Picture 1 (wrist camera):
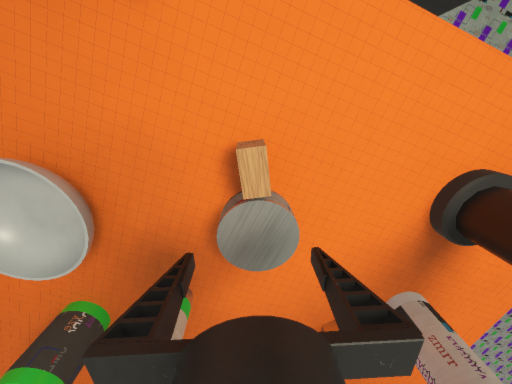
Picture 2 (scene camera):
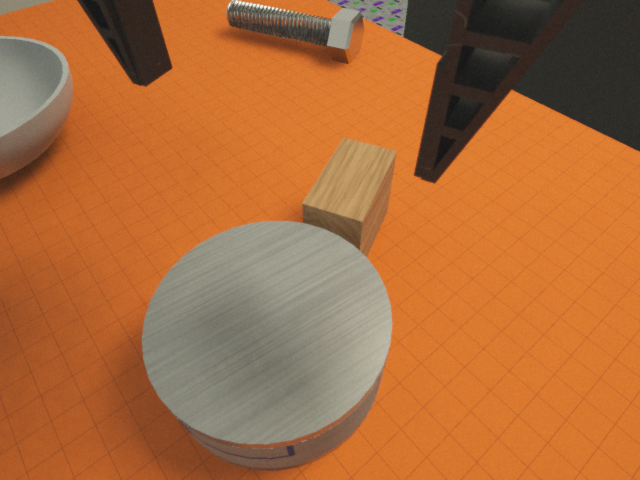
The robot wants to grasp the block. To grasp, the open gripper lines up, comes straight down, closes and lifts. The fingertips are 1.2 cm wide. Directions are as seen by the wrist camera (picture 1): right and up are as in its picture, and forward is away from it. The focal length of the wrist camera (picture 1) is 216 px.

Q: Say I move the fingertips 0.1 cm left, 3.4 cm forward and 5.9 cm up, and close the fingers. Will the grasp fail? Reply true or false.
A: true

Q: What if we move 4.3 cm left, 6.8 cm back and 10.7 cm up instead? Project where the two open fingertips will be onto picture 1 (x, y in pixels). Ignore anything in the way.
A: (38, 43) and (247, 38)

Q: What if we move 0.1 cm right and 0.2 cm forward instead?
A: (196, 258) and (310, 253)
